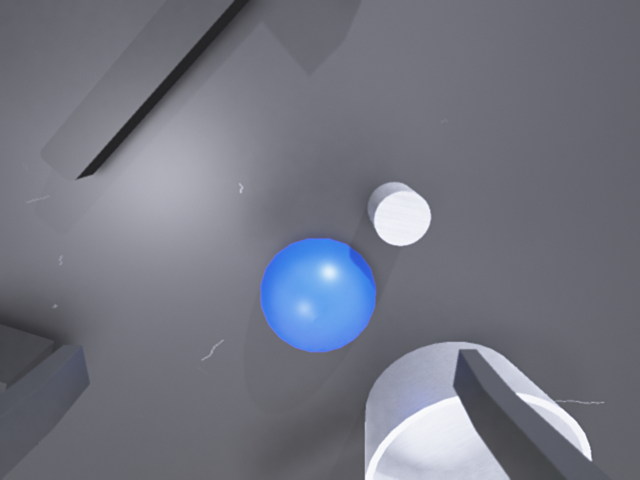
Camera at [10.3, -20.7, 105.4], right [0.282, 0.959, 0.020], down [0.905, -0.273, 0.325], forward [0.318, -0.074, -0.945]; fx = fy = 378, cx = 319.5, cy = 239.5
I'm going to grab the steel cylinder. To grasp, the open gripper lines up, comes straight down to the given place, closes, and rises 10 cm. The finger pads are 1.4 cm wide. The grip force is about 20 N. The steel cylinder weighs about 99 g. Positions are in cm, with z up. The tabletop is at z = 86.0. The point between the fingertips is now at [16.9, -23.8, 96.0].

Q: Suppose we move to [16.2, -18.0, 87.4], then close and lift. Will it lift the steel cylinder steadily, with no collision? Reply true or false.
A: true

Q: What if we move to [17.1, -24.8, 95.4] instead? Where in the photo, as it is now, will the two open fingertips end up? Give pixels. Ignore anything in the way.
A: [73, 364] and [420, 367]

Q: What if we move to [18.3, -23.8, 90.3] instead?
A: [173, 308] and [415, 312]

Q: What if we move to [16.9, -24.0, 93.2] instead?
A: [124, 316] and [422, 320]

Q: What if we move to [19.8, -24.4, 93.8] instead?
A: [143, 394] and [433, 396]

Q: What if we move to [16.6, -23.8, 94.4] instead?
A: [109, 328] and [437, 332]

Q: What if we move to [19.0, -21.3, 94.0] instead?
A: [211, 360] and [513, 363]

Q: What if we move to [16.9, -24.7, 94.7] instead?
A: [85, 345] and [415, 348]

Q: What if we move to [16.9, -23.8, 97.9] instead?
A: [43, 413] and [482, 416]
